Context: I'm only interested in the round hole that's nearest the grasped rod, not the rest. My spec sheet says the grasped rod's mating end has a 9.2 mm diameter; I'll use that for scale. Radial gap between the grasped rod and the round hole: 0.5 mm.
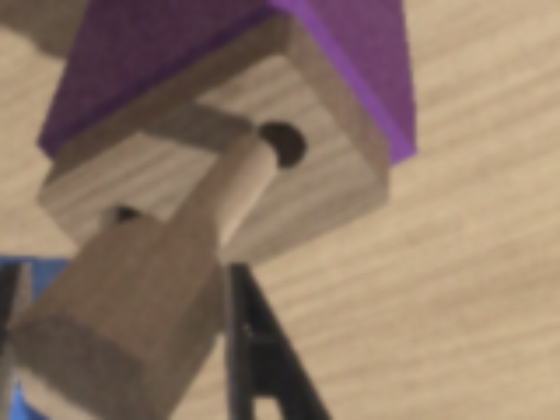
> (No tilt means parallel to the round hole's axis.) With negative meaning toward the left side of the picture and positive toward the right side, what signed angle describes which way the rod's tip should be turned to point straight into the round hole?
-15°

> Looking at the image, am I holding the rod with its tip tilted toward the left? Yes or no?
No

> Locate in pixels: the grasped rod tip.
(251, 158)

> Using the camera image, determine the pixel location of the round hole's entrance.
(277, 145)

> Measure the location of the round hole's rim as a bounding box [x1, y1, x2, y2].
[247, 120, 307, 170]

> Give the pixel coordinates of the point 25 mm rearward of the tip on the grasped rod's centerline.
(189, 241)

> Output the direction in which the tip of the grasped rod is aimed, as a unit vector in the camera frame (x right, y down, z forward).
[0.43, -0.48, 0.76]

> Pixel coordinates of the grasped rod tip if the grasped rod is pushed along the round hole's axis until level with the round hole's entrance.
(254, 143)

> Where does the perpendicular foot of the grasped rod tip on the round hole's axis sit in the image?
(274, 161)
